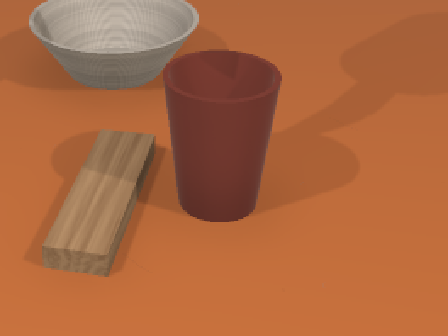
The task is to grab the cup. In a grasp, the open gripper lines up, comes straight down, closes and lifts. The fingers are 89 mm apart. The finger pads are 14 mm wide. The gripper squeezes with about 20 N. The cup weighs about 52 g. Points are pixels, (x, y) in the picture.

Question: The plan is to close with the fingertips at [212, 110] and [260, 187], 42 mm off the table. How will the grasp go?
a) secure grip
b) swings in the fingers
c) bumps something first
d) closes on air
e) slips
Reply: a
